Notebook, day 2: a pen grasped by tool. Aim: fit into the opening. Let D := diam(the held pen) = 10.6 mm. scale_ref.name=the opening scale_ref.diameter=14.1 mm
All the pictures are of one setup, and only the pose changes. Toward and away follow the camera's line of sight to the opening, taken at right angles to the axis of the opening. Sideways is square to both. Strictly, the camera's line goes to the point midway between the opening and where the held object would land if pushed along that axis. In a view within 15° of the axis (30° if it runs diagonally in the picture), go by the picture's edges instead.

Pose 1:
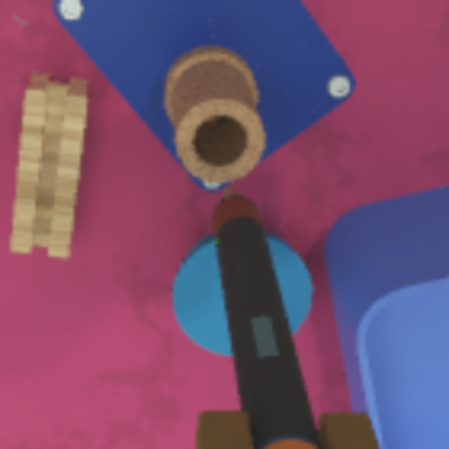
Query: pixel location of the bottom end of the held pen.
(229, 186)

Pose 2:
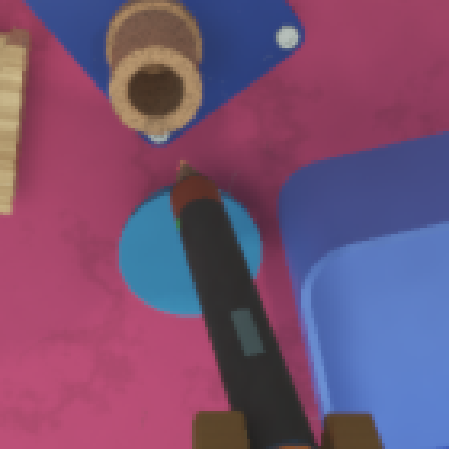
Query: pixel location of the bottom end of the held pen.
(182, 161)

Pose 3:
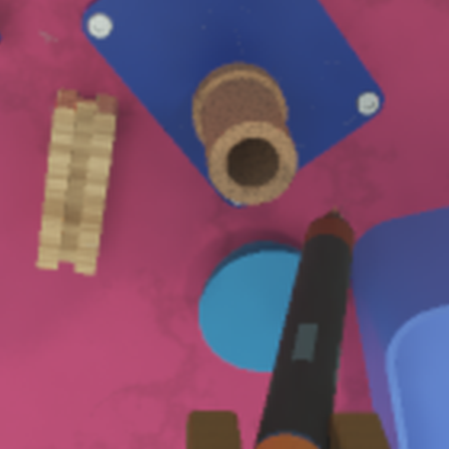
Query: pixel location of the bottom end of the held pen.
(335, 209)

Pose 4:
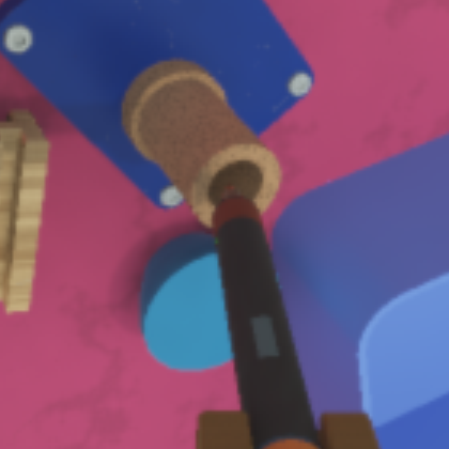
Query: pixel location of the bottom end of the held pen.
(229, 186)

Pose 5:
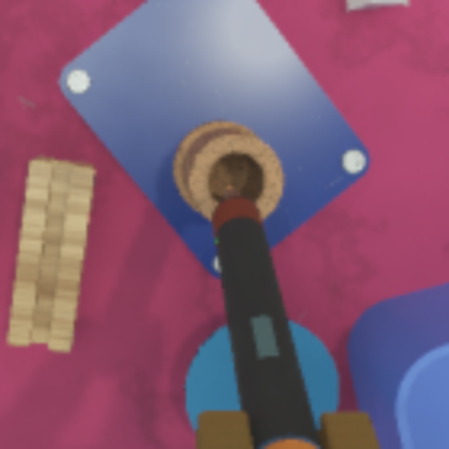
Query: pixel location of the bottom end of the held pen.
(229, 186)

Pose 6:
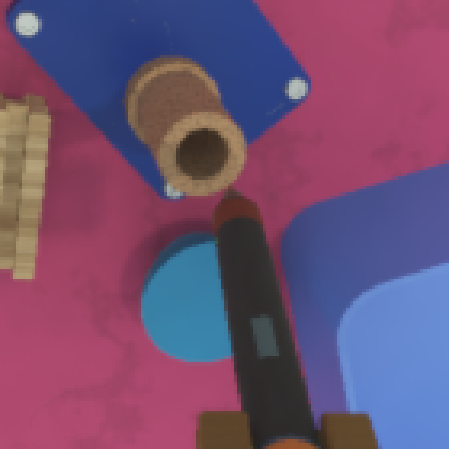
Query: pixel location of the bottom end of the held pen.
(229, 186)

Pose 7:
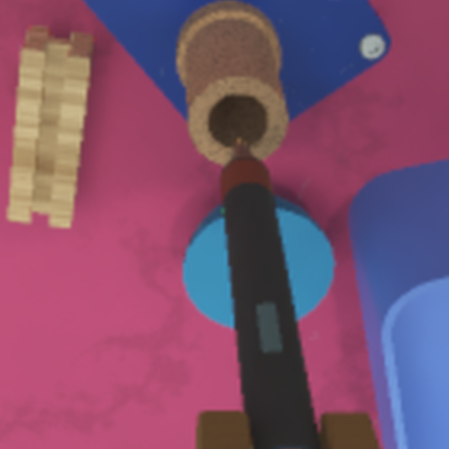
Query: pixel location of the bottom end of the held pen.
(239, 140)

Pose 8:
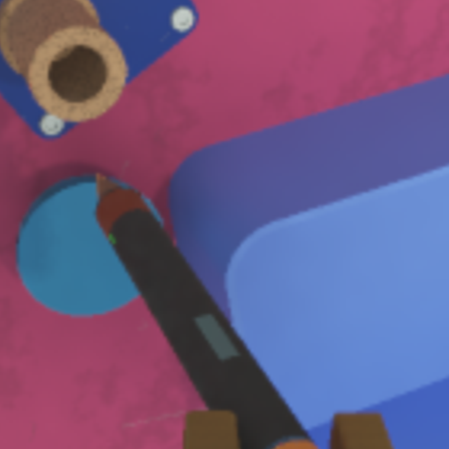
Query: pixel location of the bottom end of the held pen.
(98, 175)
